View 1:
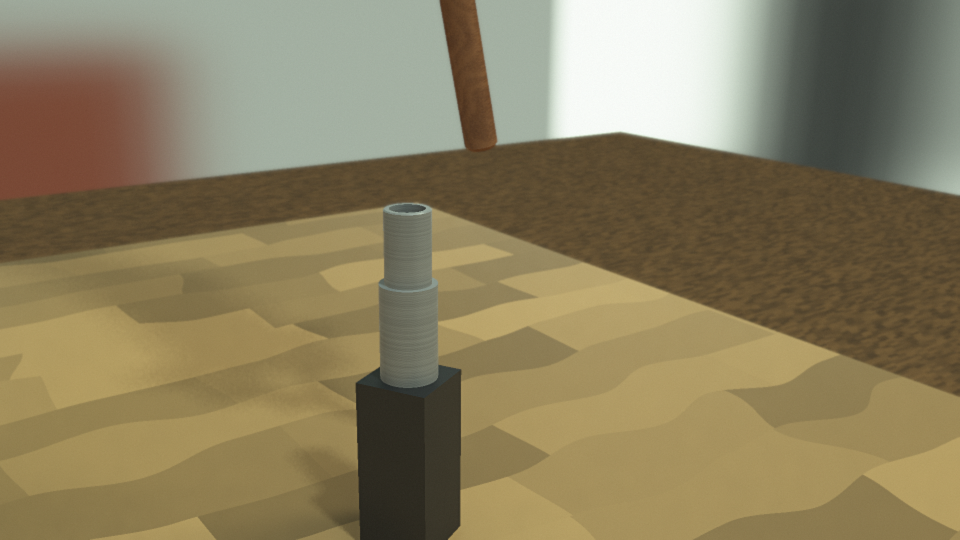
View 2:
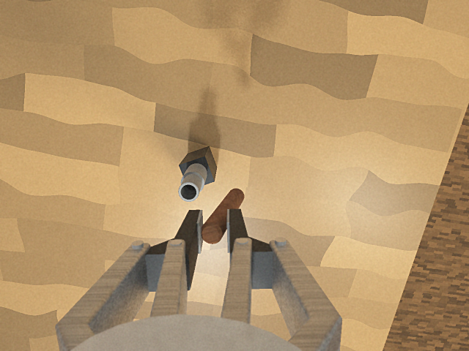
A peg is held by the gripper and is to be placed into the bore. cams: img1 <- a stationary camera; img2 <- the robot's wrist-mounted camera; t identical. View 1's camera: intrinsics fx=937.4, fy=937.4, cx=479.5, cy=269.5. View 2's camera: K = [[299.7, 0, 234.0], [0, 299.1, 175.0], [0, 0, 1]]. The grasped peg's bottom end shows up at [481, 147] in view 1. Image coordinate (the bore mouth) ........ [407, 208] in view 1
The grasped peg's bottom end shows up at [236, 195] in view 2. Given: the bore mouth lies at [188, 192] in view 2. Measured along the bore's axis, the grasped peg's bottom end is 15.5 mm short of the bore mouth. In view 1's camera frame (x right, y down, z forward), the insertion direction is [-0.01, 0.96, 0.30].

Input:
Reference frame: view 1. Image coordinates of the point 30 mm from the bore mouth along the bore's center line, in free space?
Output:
[406, 116]
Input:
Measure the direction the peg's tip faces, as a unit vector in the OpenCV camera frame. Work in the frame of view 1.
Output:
[0.16, 0.90, 0.41]
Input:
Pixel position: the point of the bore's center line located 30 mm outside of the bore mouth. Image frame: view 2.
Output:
[182, 205]
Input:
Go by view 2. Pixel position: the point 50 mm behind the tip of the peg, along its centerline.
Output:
[219, 220]
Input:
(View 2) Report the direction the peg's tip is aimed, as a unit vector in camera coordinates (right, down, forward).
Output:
[0.20, -0.22, 0.96]
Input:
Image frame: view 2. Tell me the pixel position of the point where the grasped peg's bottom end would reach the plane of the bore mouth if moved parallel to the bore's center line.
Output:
[236, 189]
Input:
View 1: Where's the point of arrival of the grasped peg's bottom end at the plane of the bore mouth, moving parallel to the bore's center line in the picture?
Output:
[481, 191]
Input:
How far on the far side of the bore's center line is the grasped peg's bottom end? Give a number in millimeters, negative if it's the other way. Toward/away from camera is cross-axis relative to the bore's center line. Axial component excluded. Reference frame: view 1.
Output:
26.6
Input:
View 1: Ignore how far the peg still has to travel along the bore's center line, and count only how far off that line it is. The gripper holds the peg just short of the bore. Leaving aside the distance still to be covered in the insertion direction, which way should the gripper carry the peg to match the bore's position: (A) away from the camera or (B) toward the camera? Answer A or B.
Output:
B
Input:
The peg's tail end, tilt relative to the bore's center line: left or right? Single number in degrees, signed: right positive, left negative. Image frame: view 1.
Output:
-10
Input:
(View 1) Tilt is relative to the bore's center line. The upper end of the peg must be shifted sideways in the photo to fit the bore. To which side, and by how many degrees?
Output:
Right, 10°
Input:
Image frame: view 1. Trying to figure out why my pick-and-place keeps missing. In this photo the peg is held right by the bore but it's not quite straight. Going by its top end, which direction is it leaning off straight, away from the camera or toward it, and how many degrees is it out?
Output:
Toward the camera, 7°
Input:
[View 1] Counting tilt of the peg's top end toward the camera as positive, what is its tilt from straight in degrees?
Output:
7°
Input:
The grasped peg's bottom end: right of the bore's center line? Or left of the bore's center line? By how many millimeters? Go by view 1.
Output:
Right, 25.2 mm
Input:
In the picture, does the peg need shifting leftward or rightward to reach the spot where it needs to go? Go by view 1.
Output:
It needs shifting leftward.
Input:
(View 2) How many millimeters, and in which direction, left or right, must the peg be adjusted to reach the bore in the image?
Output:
35.5 mm, left
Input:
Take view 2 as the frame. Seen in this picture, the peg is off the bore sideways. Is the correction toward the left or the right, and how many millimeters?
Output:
Toward the left, 35.5 mm
